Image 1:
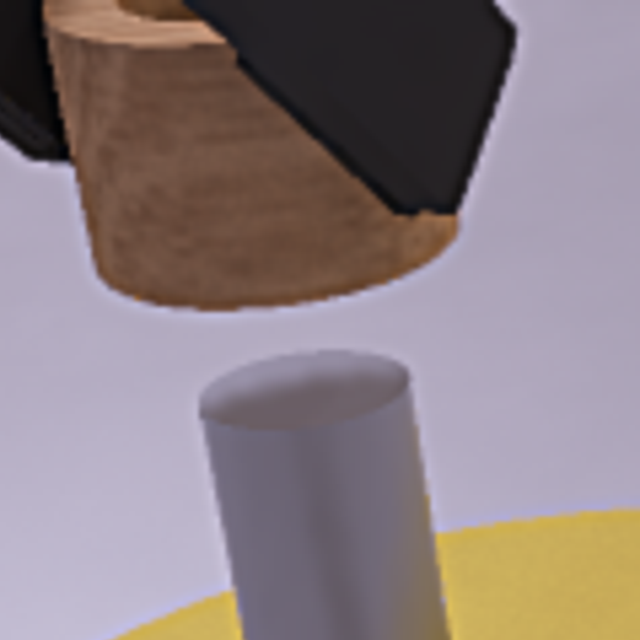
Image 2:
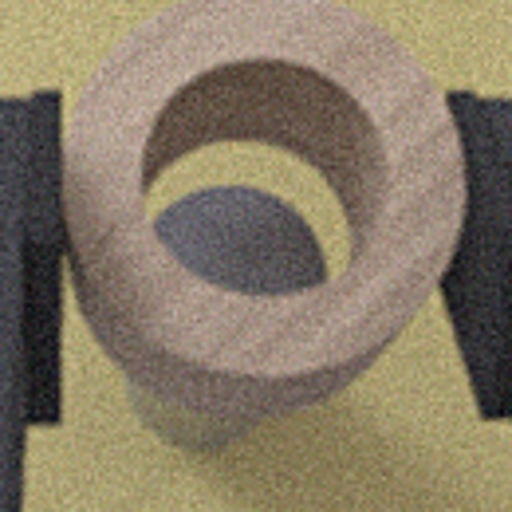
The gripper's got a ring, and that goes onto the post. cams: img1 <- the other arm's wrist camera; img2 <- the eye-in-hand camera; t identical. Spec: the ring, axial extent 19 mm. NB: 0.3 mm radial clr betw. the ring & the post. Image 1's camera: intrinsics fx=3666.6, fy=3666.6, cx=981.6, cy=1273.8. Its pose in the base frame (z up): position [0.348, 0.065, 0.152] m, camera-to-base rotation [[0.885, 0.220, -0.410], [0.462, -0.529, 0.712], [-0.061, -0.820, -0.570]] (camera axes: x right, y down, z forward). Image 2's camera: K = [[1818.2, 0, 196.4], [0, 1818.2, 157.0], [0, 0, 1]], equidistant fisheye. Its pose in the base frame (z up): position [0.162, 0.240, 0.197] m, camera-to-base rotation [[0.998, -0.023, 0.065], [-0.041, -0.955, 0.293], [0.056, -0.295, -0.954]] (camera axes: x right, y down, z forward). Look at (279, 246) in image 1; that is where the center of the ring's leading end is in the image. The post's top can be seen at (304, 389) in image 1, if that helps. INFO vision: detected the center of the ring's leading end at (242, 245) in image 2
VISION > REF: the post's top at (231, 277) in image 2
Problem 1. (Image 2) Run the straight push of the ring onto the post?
Yes. It's lined up and straight, so push it straight on.
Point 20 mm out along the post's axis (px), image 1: (258, 124)
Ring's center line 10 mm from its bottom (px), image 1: (255, 110)
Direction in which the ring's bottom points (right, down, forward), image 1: [0.06, 0.82, 0.57]
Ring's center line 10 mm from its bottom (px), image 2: (253, 210)
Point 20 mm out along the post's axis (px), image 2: (252, 213)
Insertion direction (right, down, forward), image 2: [-0.06, 0.30, 0.95]
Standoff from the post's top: 11.0 mm
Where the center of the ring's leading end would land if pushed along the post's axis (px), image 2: (231, 278)
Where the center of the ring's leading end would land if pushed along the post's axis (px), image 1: (303, 389)
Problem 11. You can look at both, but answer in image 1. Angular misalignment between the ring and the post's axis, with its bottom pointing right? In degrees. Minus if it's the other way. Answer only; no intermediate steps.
0
